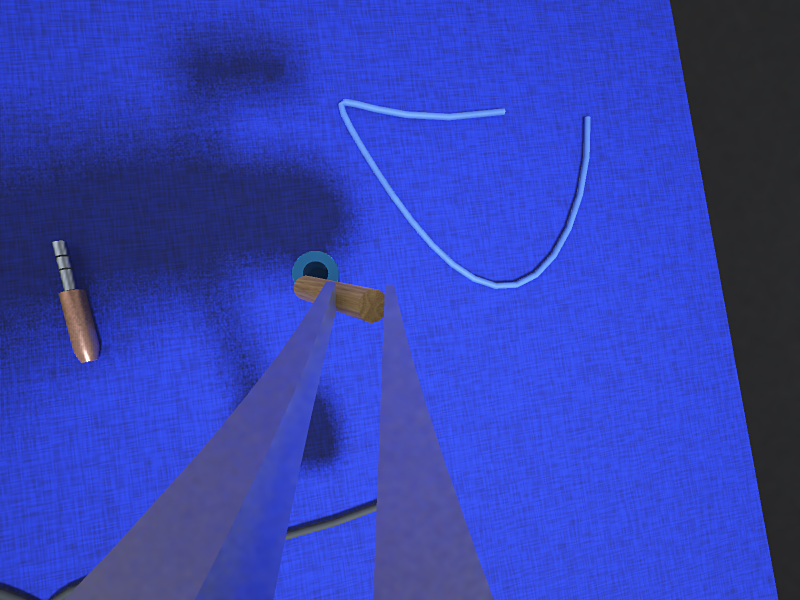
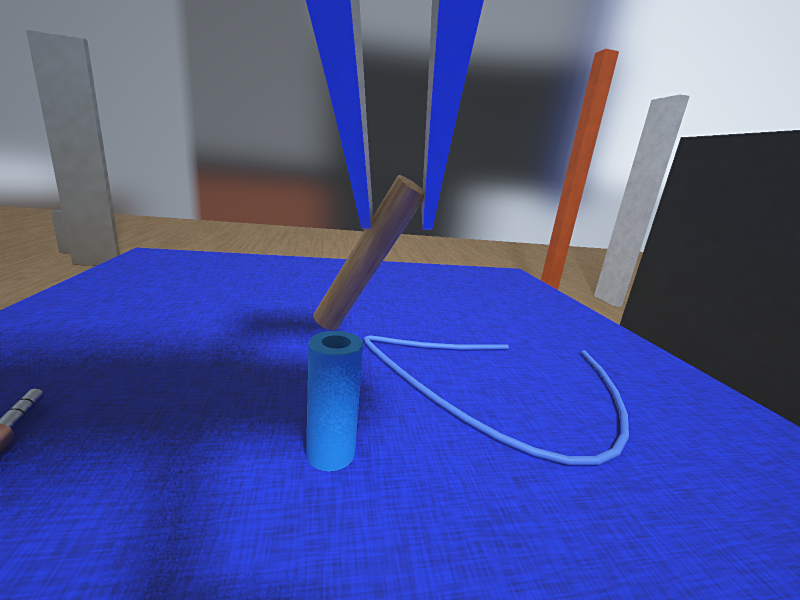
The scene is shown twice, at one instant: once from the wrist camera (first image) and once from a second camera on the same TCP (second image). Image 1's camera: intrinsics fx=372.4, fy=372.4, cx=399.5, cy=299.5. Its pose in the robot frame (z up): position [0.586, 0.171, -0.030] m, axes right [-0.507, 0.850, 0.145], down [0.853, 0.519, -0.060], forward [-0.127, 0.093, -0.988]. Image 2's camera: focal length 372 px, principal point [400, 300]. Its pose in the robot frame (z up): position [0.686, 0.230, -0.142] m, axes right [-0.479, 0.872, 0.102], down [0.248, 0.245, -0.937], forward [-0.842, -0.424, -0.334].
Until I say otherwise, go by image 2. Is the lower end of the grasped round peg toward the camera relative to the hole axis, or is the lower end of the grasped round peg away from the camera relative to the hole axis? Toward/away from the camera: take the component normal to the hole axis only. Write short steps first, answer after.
Bottom at [326, 319], hole at [336, 341]
Gap along the axis ≈ 12.9 mm
Pushed straight in, it lands at [325, 350]
Its miss has a component of 8.8 px toward the camera
Scale that way ≈ 1.15 px/mm
Offset = 8.8 / 1.15 = 7.7 mm
=> Toward
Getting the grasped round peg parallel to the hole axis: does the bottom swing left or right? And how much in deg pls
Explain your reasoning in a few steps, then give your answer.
Bottom at [326, 319]
50 mm back along its center line: [396, 210]
If it were straight, that would be at [331, 182]
The difference has a component of 64.3 px right
At about 3.07 px/mm, that's 64.3 / 3.07 = 20.9 mm
Its tail end leans asin(20.9 / 50) = 25° that way, so its bottom points left
=> Right, 25 deg
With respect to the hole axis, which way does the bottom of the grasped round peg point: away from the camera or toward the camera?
Away
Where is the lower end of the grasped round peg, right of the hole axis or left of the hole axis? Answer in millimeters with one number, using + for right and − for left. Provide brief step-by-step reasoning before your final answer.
Bottom at [326, 319], hole at [336, 341]
Gap along the axis ≈ 12.9 mm
Pushed straight in, it lands at [325, 350]
Its miss has a component of 10.6 px left
Scale that way ≈ 2.54 px/mm
Offset = 10.6 / 2.54 = 4.2 mm
=> -4.2
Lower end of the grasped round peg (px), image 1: [305, 287]
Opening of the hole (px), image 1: [315, 273]
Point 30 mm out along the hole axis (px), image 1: [309, 263]
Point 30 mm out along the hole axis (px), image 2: [339, 271]
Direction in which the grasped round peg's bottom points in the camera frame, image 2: [-0.54, 0.73, 0.43]
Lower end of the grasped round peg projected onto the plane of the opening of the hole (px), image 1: [308, 290]
